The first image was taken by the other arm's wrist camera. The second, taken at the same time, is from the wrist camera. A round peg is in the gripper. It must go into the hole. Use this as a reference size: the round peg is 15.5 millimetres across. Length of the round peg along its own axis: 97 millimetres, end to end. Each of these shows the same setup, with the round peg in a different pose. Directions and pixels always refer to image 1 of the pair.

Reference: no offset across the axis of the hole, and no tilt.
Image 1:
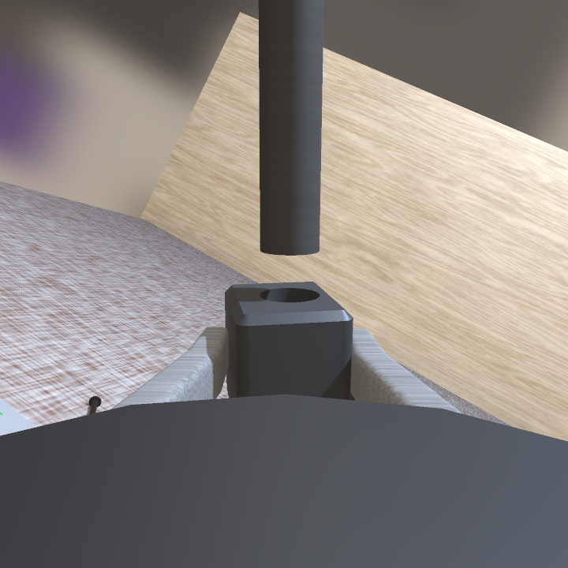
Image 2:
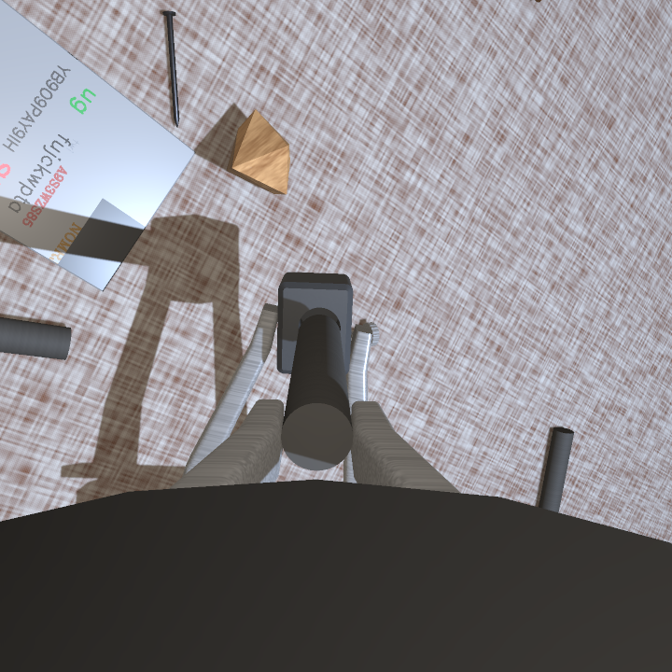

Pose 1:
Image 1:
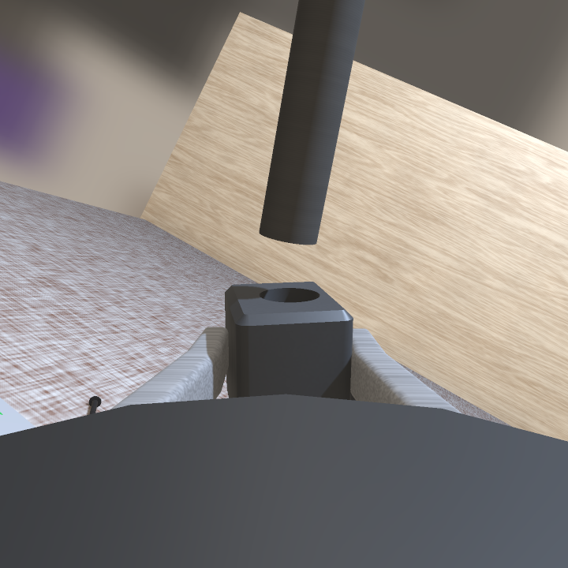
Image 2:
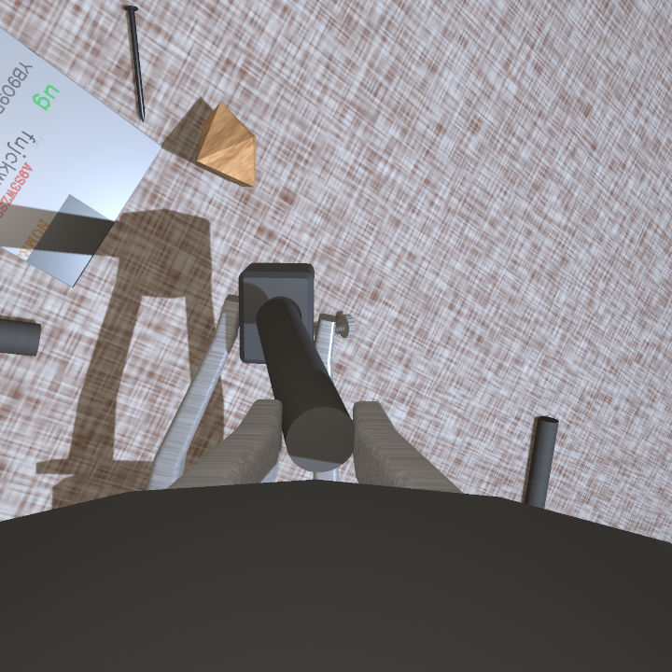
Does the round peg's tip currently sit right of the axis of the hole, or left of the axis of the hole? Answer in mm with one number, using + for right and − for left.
-0.5

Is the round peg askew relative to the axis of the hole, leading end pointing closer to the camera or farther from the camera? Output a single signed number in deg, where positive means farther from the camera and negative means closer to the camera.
2

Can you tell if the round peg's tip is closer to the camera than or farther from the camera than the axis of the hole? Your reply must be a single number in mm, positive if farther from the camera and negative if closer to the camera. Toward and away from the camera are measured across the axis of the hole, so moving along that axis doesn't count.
2.0
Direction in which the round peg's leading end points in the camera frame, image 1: [-0.18, 0.95, 0.25]

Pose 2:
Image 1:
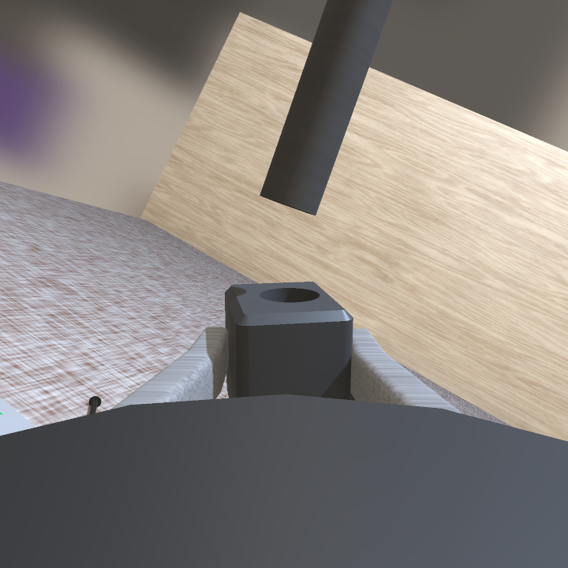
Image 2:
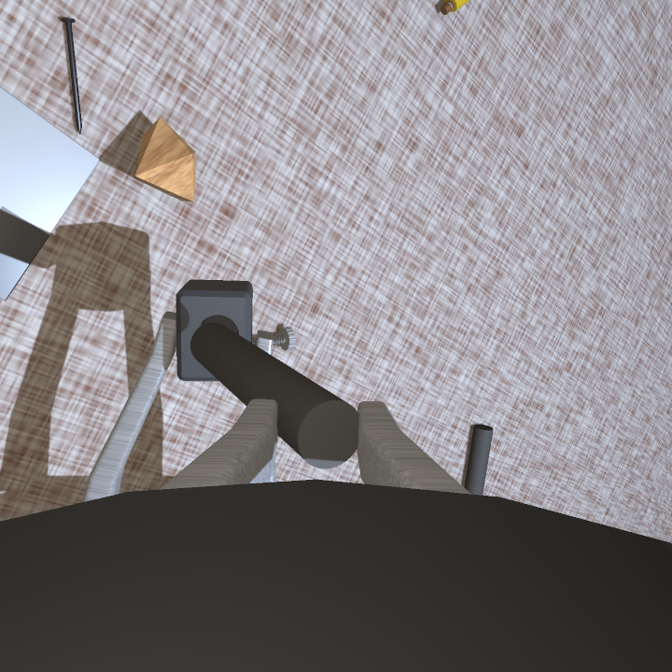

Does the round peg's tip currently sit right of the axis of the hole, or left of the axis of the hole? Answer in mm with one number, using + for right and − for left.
-0.6

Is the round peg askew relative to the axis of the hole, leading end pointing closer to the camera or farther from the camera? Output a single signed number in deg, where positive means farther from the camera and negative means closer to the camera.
-6

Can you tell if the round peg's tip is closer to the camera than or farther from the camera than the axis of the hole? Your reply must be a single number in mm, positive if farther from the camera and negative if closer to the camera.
2.1
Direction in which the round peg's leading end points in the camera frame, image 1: [-0.33, 0.93, 0.12]

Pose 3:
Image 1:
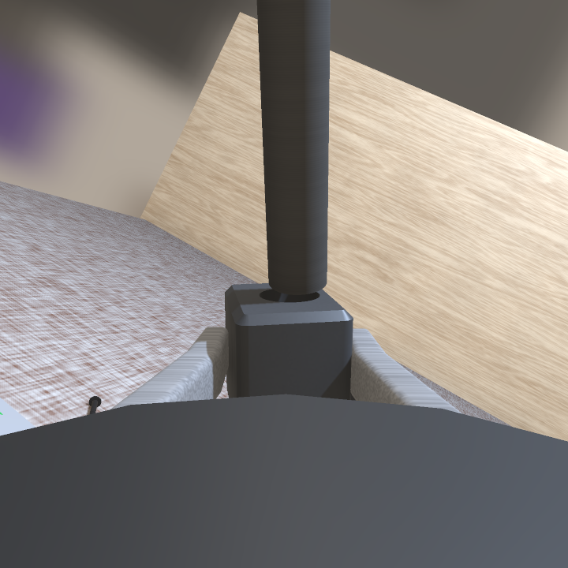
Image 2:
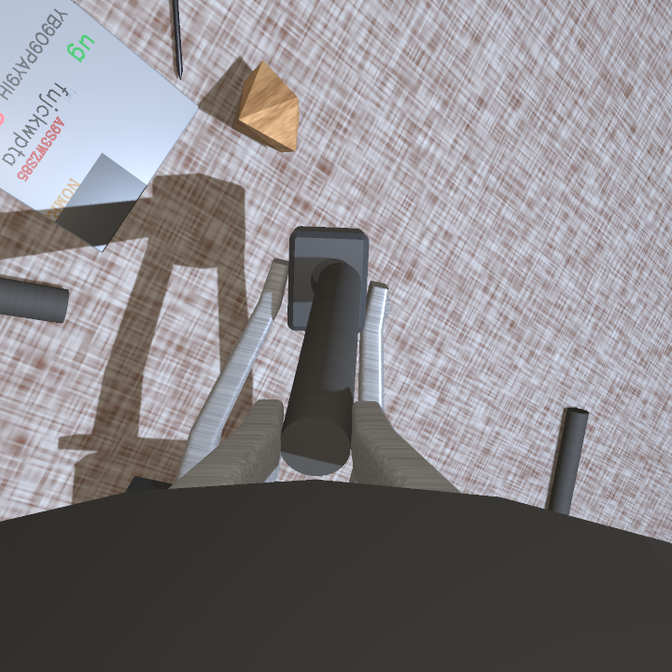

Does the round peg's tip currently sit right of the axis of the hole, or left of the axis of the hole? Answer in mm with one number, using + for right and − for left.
2.2

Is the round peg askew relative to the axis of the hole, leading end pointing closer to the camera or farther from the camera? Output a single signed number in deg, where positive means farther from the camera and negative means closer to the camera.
14

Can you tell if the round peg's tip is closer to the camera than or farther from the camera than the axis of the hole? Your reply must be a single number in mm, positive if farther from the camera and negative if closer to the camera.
0.2
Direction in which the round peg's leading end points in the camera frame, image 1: [0.02, 0.90, 0.44]
